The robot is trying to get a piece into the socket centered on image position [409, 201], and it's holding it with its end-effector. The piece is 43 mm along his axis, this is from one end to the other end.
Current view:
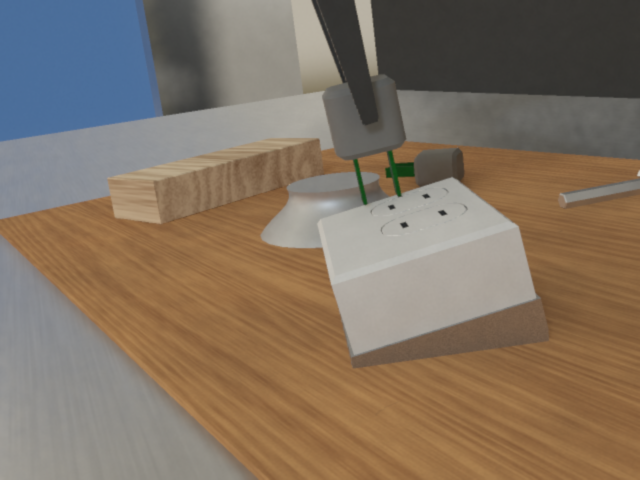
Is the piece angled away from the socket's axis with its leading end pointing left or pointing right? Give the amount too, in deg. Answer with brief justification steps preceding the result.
Leading end at [381, 199]
20 mm back along its center line: [370, 146]
If it were straight, that would be at [366, 147]
The difference has a component of 3.9 px right
At about 2.79 px/mm, that's 3.9 / 2.79 = 1.4 mm
Its rear end leans asin(1.4 / 20) = 4° that way, so its leading end points left
Final answer: Left, 4°
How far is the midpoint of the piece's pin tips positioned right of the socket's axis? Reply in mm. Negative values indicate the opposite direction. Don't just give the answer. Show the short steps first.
Leading end at [381, 199], socket at [409, 201]
Gap along the axis ≈ 0.7 mm
Pushed straight in, it lands at [382, 201]
Its miss has a component of 25.4 px left
Scale that way ≈ 2.8 px/mm
Offset = 25.4 / 2.8 = 9.1 mm
Final answer: -9.1
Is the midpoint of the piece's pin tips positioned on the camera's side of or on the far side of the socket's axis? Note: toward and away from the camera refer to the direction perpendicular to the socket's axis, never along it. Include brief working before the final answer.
Leading end at [381, 199], socket at [409, 201]
Gap along the axis ≈ 0.7 mm
Pushed straight in, it lands at [382, 201]
Its miss has a component of 8.1 px away from the camera
Scale that way ≈ 0.66 px/mm
Offset = 8.1 / 0.66 = 12.3 mm
Final answer: Far side
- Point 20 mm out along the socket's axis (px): [393, 147]
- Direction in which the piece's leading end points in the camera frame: [0.23, 0.92, 0.30]
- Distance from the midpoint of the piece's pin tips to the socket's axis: 15.2 mm
